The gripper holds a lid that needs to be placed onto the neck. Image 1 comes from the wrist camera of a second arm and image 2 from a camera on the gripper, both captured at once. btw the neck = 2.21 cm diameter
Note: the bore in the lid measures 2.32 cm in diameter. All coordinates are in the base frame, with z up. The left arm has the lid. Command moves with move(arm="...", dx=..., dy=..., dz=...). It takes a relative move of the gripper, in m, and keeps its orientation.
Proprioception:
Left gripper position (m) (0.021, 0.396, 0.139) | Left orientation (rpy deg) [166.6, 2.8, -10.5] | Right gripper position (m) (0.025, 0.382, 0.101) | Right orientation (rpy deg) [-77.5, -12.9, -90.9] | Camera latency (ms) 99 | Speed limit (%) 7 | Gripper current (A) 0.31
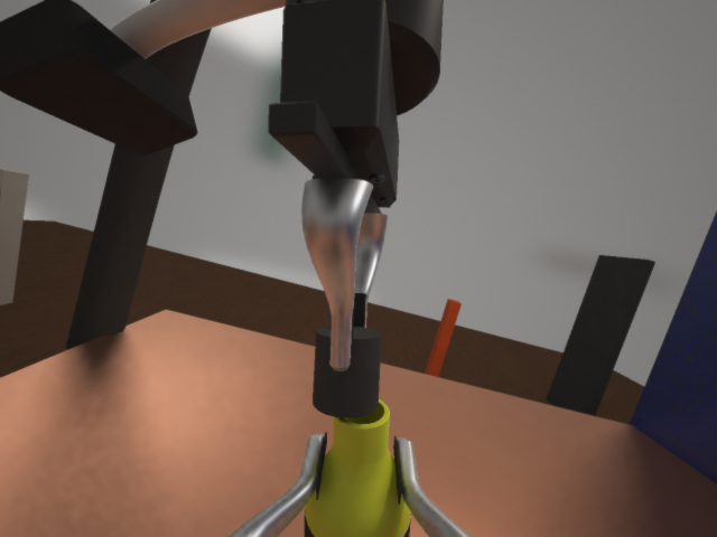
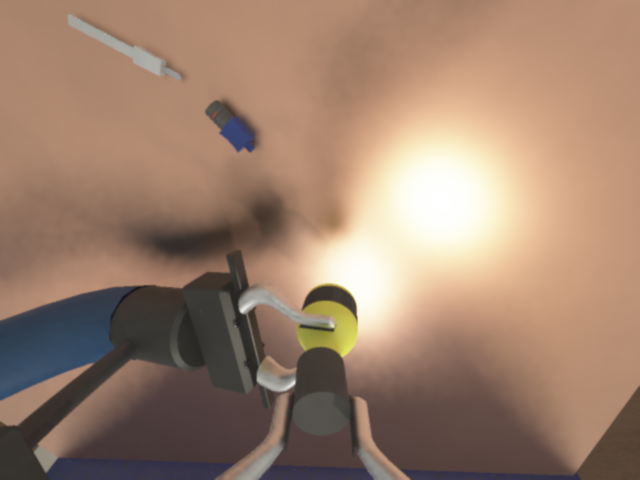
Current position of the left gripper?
(0.021, 0.396, 0.139)
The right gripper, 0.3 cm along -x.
move(arm="right", dx=-0.003, dy=0.000, dz=0.000)
